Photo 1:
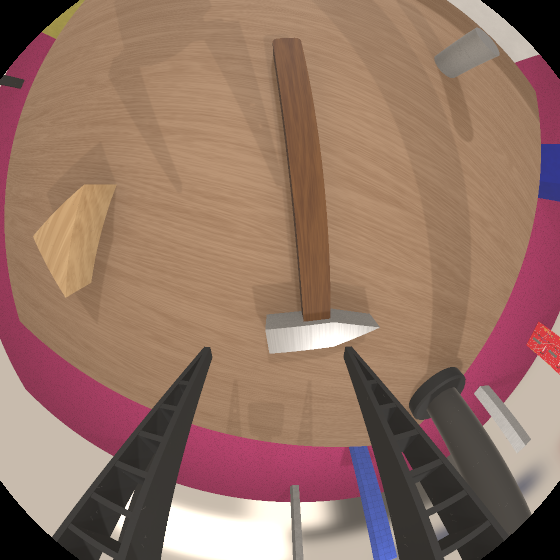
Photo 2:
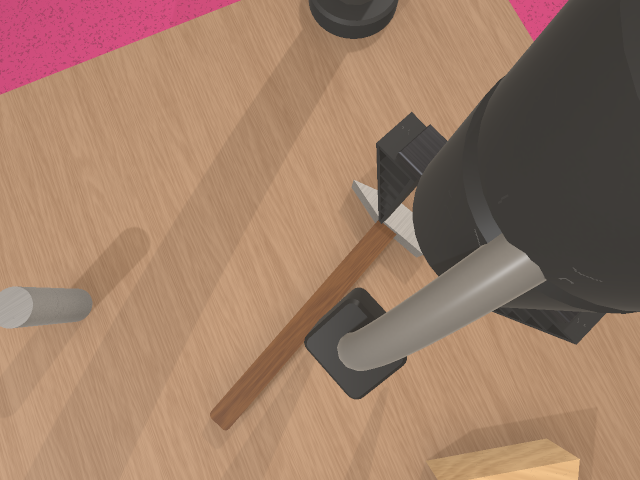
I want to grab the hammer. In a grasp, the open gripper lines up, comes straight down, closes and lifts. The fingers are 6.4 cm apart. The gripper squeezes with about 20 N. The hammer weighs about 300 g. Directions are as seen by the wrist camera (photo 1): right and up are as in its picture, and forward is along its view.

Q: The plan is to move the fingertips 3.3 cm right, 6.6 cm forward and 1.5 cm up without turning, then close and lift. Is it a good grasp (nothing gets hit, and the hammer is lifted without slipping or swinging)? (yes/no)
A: yes

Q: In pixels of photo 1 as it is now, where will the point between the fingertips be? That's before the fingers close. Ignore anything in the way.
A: (322, 305)

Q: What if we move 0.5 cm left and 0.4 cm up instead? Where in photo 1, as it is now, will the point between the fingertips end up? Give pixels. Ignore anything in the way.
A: (266, 346)

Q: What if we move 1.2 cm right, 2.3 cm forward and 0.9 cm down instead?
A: (298, 354)
